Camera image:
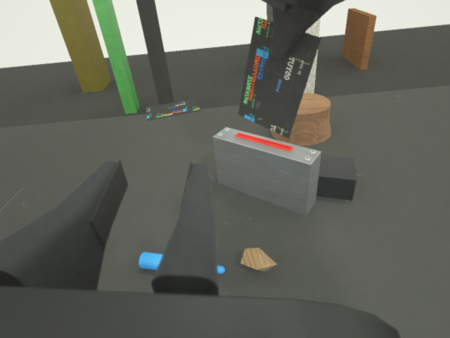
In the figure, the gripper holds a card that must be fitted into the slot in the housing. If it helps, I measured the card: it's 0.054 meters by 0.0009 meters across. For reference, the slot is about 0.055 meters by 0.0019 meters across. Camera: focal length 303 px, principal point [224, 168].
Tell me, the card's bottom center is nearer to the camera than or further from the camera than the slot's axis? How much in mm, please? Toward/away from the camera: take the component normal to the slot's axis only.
Further, 1.5 mm

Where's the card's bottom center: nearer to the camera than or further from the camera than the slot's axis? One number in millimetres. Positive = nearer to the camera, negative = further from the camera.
-1.5

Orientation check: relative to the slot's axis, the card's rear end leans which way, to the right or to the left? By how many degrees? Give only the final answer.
Right, 12°

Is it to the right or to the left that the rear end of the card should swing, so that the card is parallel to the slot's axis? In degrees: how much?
Left, 12°

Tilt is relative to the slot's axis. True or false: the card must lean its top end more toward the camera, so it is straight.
False

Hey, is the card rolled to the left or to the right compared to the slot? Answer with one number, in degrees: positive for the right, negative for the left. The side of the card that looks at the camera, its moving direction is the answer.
0

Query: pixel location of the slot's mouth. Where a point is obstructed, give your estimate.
[262, 140]

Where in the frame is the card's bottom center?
[262, 126]

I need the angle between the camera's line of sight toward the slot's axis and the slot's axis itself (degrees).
60°

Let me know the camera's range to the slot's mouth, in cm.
28.6 cm

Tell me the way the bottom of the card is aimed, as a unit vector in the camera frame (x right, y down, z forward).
[-0.12, 0.74, 0.66]

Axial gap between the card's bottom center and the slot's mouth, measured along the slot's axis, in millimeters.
14.2 mm

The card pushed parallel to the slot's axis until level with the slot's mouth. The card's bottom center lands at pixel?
[262, 139]

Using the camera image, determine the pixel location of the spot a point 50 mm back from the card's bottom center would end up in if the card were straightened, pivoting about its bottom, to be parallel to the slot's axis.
[261, 71]
